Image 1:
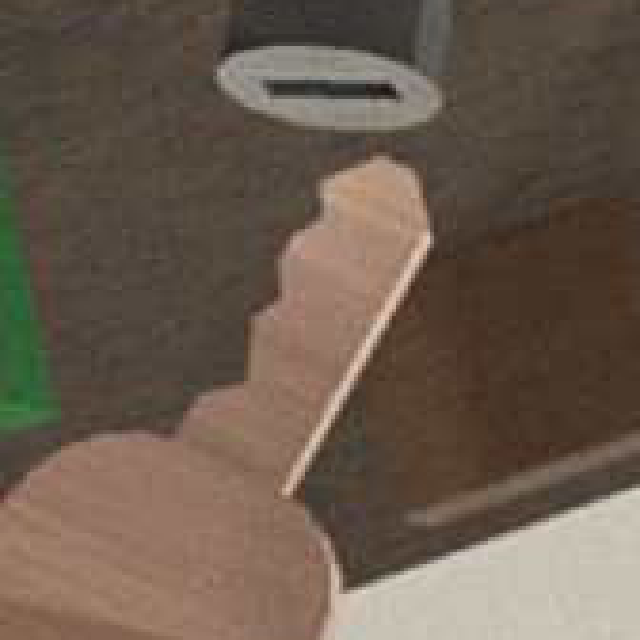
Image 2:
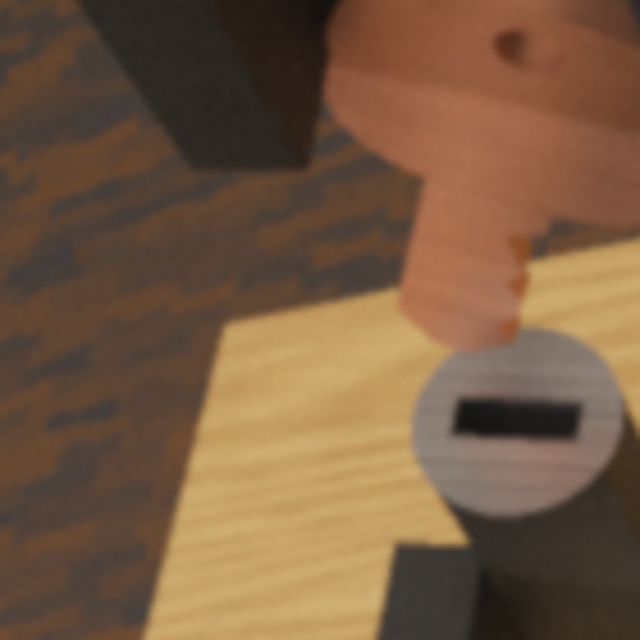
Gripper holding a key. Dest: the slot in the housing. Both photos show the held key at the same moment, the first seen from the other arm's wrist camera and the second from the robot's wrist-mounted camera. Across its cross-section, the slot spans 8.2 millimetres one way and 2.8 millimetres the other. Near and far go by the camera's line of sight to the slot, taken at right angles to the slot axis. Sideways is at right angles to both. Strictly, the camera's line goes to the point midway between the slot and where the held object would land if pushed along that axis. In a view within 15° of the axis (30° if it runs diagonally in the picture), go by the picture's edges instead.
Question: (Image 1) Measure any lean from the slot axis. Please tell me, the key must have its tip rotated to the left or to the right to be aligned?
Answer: To the left.
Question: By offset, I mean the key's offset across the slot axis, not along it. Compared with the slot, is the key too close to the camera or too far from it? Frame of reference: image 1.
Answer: Too far
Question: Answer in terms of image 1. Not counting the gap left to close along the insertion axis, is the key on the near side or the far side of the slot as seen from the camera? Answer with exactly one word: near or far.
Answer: far
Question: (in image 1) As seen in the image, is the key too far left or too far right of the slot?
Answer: Too far right
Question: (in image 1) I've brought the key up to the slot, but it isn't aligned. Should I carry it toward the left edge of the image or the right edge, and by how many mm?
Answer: The left edge, 4.7 mm
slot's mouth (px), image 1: [330, 88]
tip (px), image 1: [399, 169]
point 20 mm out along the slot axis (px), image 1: [285, 403]
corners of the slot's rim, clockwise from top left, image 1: [257, 78], [391, 81], [402, 99], [270, 95]
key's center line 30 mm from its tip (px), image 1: [149, 608]
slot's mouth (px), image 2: [517, 419]
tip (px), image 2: [454, 333]
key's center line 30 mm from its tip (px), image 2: [519, 96]
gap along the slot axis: 3.6 mm
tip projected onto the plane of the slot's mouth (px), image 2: [469, 361]
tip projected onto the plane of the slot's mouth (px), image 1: [406, 115]
